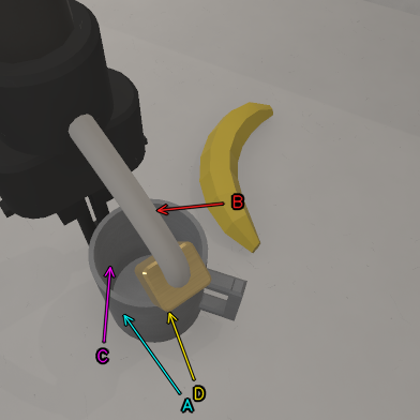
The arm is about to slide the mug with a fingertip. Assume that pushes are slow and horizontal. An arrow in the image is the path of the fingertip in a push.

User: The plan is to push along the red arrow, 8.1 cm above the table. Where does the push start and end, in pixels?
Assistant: From (222, 203) to (158, 210)

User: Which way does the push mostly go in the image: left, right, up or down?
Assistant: left

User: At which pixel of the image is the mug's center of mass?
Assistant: (160, 280)

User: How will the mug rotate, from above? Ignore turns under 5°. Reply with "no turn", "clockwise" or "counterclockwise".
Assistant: counterclockwise
